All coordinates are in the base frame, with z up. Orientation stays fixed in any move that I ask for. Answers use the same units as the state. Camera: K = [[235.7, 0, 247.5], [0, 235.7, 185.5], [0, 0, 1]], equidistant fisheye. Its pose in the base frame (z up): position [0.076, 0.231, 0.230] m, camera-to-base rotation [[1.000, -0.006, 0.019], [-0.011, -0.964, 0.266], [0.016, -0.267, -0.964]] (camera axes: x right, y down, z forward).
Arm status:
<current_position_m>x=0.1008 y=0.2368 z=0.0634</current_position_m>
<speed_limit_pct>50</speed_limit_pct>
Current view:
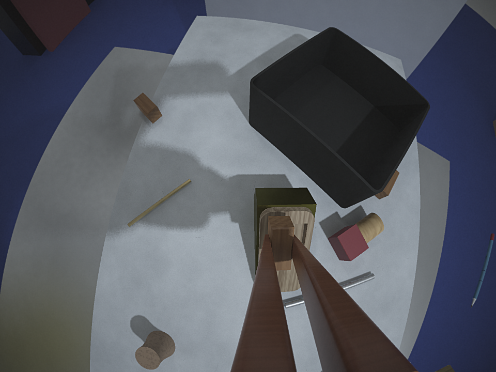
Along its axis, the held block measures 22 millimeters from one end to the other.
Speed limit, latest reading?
50%
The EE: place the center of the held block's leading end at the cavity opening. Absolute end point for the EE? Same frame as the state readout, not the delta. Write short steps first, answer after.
Now at x=0.1008 y=0.2368 z=0.0634
Move by x=0.0154 y=-0.0043 z=-0.0125
x: 0.1008 + 0.0154 = 0.1162
y: 0.2368 - 0.0043 = 0.2325
z: 0.0634 - 0.0125 = 0.0509
Answer: x=0.1162 y=0.2325 z=0.0509
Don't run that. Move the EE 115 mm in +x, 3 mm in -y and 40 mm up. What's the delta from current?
x=0.1150 y=-0.0030 z=0.0400
